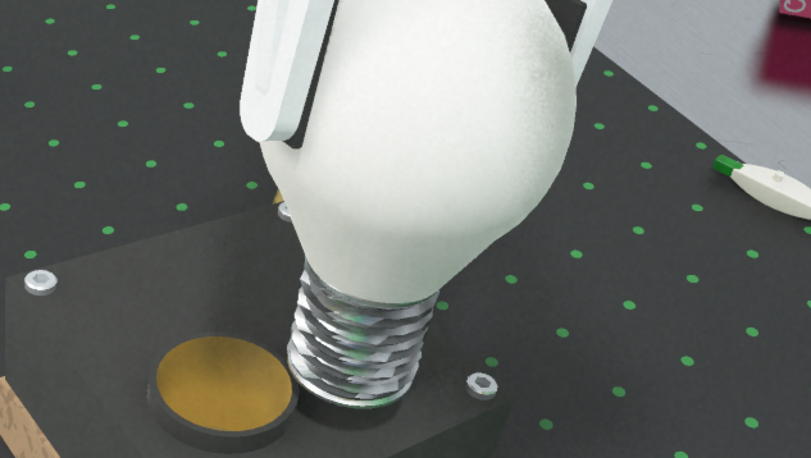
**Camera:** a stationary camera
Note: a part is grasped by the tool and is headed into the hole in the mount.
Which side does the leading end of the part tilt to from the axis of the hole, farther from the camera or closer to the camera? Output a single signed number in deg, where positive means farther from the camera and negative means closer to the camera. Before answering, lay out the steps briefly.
If it were straight, the part would be seen about 49° from end-on
It's seen about 51° from end-on
Its back end leans 51 - 49 = 2° farther from the camera, so its leading end points closer to the camera
Answer: -2
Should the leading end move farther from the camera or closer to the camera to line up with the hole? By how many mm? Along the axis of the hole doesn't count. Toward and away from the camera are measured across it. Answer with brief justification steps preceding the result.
Leading end at (349, 368), hole at (224, 381)
Gap along the axis ≈ 4.4 mm
Pushed straight in, it lands at (345, 384)
Its miss has a component of 23.7 px farther from the camera
Scale that way ≈ 3.45 px/mm
Offset = 23.7 / 3.45 = 6.9 mm
Answer: closer, 6.9 mm
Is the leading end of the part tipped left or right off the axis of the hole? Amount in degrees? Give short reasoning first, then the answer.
Leading end at (349, 368)
50 mm back along its center line: (403, 144)
If it were straight, that would be at (407, 151)
The difference has a component of 5.1 px left
At about 5.92 px/mm, that's 5.1 / 5.92 = 0.9 mm
Its back end leans asin(0.9 / 50) = 1° that way, so its leading end points right
Answer: right, 1°
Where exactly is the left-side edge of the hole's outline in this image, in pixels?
(158, 366)
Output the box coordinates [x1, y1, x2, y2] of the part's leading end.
[290, 330, 408, 408]
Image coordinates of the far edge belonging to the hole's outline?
(237, 338)
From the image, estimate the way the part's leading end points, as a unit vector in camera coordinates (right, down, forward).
[-0.16, 0.79, 0.59]
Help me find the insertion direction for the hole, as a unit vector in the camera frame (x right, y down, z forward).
[-0.17, 0.76, 0.62]
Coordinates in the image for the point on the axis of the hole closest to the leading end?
(227, 365)
